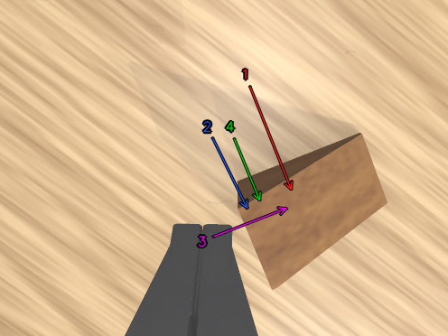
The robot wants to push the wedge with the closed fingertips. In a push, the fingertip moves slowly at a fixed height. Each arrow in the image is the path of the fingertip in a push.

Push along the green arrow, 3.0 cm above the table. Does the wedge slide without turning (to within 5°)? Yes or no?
No
